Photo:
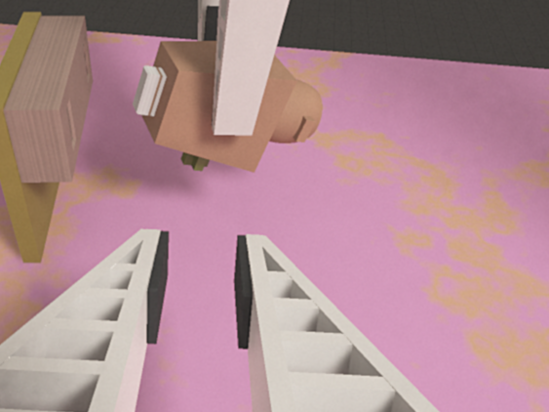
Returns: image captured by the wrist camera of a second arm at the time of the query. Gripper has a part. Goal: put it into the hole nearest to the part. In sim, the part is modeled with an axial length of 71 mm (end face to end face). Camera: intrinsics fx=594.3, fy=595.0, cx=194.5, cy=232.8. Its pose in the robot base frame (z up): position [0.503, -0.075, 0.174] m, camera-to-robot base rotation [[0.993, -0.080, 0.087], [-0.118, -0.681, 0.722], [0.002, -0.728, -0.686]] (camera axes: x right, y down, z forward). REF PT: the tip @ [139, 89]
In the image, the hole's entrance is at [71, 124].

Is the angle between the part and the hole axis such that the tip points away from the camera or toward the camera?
toward
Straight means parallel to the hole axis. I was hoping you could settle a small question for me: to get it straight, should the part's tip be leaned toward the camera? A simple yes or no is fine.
No
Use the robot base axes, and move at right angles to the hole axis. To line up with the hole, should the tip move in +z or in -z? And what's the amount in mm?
-z, 14.1 mm
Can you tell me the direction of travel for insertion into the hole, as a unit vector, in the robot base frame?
[-1.00, 0.10, 0.00]
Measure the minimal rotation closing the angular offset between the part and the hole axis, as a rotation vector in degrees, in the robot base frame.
[-2, -19, -17]
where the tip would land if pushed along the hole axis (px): [65, 90]
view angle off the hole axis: 80 degrees
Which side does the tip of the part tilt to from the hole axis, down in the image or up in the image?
up
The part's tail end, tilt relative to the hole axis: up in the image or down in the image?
down
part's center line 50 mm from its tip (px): [262, 107]
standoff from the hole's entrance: 25.6 mm
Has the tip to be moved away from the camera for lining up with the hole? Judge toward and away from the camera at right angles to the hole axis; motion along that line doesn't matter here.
yes
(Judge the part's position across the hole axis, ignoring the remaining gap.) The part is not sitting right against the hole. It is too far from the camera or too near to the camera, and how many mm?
Too near to the camera, by 7.7 mm.
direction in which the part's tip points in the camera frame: [-0.90, -0.03, -0.44]
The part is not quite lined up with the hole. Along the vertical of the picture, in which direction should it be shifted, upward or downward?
Downward
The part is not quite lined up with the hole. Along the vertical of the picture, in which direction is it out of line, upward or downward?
Upward
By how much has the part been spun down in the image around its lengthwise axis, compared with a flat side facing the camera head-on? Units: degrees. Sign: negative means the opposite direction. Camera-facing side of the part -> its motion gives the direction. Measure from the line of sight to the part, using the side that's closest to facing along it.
27
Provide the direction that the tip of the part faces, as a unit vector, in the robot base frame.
[-0.93, -0.19, 0.33]
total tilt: 26 degrees
